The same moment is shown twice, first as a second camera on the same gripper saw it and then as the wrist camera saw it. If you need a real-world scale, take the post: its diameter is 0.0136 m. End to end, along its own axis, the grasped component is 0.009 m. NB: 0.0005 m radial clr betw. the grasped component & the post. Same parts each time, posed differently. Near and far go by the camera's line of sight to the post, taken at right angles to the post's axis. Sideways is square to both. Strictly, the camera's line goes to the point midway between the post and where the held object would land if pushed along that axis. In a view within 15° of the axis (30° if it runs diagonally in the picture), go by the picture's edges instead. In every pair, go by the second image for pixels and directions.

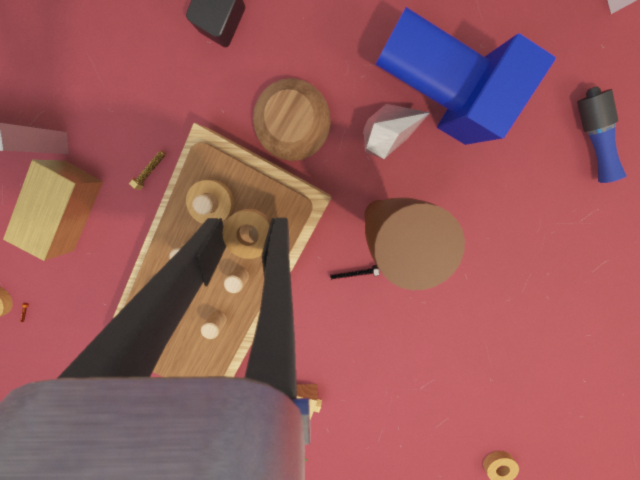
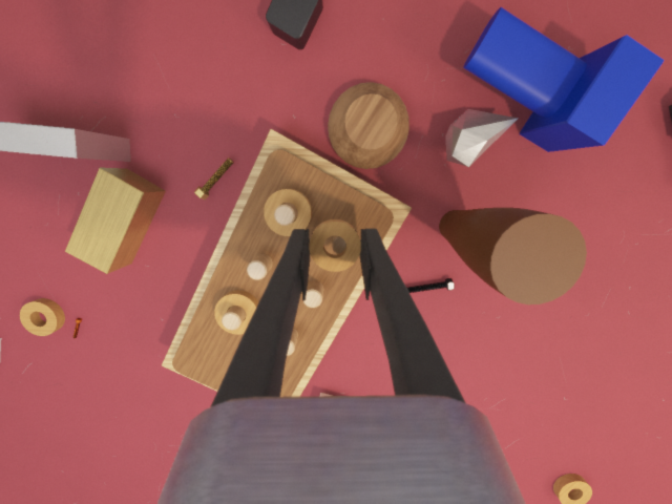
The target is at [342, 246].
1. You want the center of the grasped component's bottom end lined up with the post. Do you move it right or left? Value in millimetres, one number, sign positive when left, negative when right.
-4.7
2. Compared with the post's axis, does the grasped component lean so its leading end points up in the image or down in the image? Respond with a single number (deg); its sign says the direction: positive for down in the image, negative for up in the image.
-2
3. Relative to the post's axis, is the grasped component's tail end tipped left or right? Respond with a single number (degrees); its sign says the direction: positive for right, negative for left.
1
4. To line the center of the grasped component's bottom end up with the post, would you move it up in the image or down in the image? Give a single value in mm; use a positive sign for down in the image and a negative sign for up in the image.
2.2
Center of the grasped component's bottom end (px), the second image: [334, 243]
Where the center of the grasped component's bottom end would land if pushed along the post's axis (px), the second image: [335, 242]

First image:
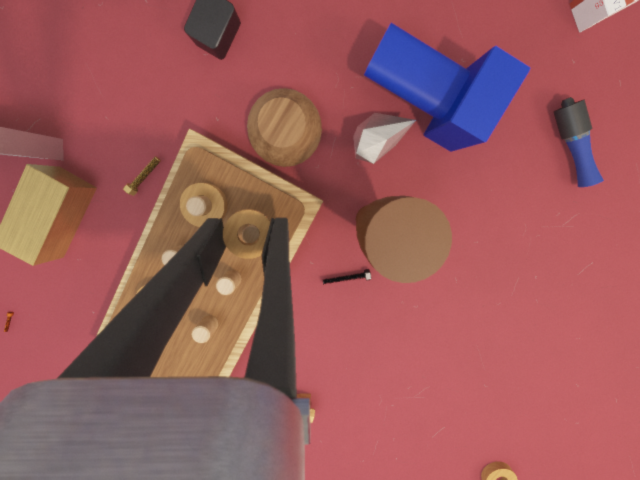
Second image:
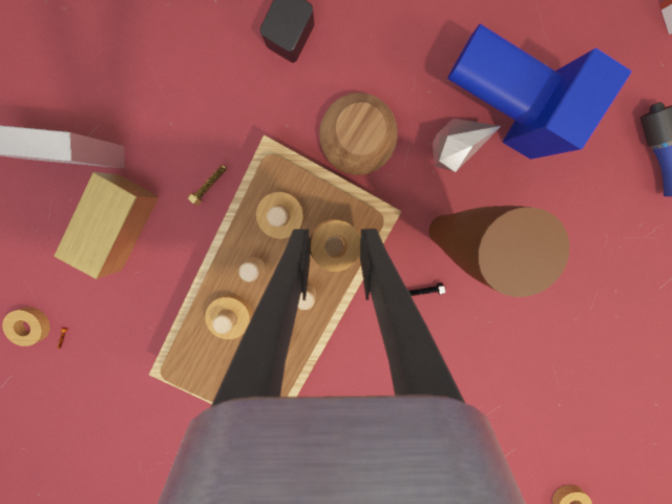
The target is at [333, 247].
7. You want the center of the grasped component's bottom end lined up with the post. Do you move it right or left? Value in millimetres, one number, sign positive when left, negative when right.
-0.2
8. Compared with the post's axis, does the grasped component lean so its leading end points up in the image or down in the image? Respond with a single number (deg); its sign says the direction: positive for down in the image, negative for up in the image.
-1
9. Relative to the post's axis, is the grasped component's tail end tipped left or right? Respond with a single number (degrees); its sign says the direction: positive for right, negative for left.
12
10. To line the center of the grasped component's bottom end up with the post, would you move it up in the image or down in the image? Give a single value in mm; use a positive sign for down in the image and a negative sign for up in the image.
2.6
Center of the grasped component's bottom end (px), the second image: [333, 244]
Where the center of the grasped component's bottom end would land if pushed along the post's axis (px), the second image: [333, 243]

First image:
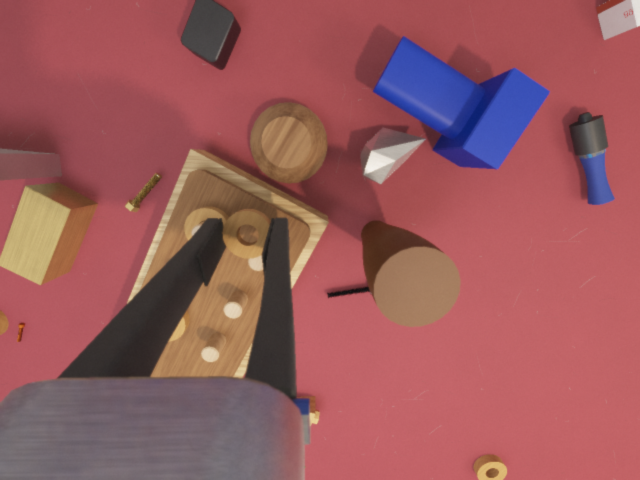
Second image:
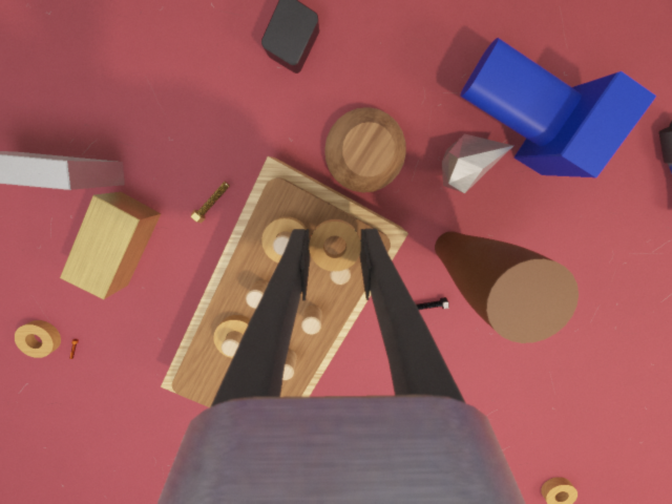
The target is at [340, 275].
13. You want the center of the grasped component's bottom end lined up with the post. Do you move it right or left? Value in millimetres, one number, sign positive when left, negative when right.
-2.4
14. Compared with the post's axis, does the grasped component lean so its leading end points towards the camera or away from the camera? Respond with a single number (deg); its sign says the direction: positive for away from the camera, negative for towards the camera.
0
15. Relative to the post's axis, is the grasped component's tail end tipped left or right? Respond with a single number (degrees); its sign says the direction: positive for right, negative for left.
0
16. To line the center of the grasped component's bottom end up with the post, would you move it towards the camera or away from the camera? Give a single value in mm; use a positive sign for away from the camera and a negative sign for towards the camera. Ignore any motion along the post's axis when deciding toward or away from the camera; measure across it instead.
21.9
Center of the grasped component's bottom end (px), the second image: [334, 243]
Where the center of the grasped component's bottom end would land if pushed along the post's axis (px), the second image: [334, 243]

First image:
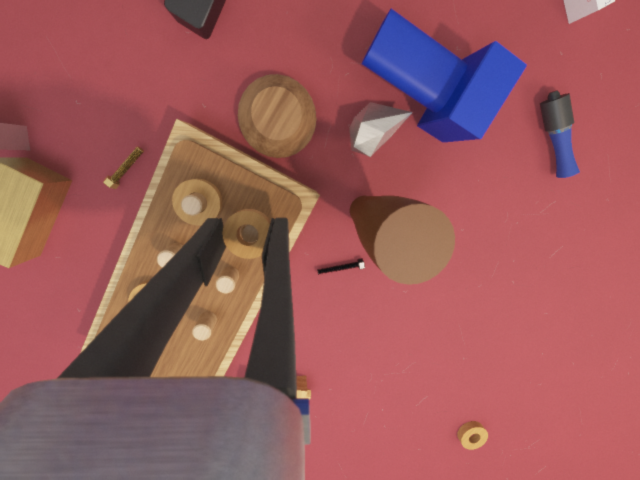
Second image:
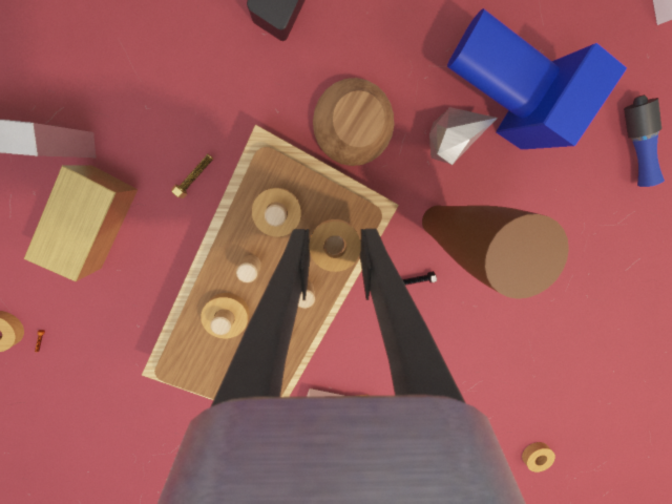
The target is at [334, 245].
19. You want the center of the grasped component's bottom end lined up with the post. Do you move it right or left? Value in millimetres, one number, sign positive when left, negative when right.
0.7
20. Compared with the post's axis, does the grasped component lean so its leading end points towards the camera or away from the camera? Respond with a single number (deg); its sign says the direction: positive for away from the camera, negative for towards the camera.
3
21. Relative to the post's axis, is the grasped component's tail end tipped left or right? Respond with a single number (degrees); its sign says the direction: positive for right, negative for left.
-4
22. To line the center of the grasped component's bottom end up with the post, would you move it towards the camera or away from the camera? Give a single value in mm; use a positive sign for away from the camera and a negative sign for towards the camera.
1.6
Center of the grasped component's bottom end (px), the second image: [334, 243]
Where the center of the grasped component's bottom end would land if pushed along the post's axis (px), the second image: [334, 243]

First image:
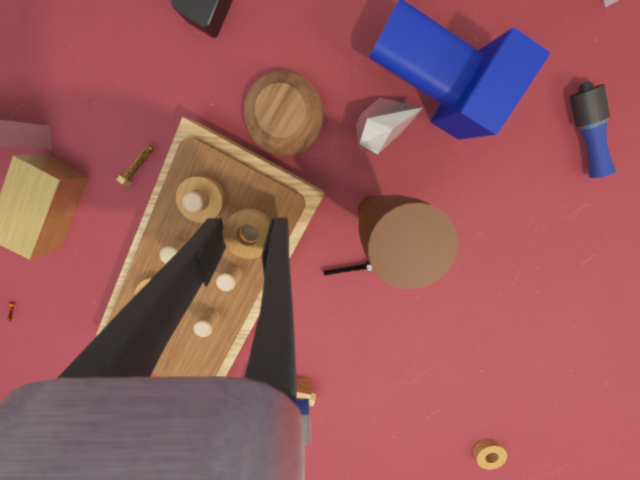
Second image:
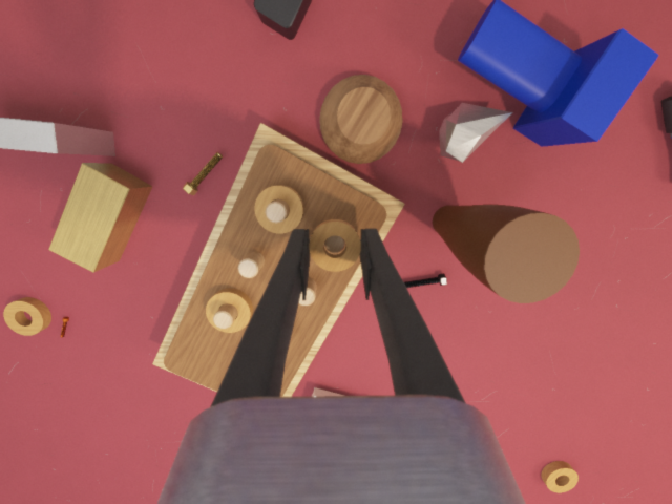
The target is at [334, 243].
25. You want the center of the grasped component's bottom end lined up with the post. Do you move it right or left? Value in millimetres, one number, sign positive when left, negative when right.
0.0
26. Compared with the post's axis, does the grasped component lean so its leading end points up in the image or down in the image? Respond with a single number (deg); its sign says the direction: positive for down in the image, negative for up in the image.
0
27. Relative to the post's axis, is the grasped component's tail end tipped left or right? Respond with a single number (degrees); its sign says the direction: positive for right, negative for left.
0
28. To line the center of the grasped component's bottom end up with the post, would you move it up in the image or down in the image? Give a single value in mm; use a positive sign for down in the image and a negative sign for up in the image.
0.0
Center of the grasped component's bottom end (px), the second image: [334, 243]
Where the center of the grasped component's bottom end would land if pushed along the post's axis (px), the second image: [334, 243]

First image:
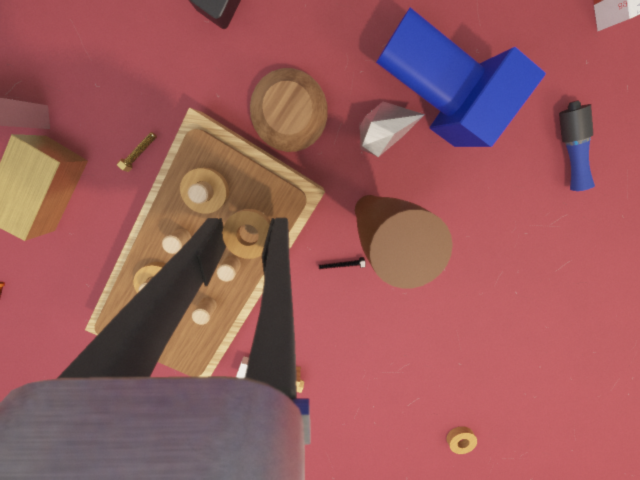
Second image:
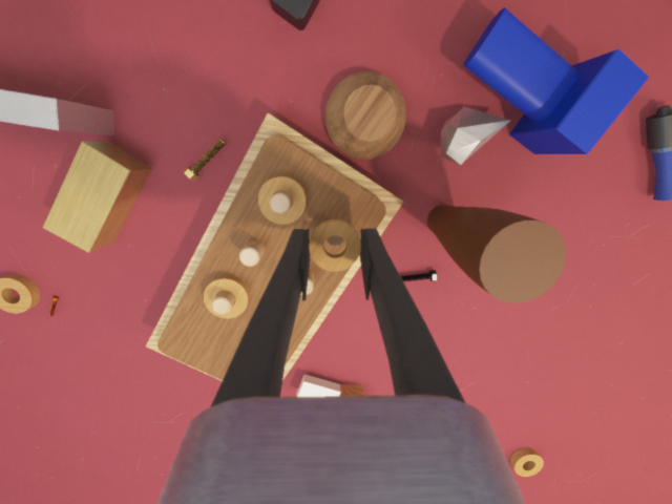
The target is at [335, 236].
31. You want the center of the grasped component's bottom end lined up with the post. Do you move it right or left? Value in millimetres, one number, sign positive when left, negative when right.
-0.9
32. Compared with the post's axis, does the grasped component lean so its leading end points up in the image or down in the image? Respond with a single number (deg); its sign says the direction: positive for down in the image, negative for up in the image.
2
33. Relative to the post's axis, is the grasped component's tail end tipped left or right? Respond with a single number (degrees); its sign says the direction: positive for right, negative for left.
-2
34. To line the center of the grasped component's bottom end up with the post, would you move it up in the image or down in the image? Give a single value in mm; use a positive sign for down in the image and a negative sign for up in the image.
-2.5
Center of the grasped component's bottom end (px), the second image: [334, 243]
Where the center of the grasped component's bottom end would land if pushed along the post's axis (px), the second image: [334, 240]
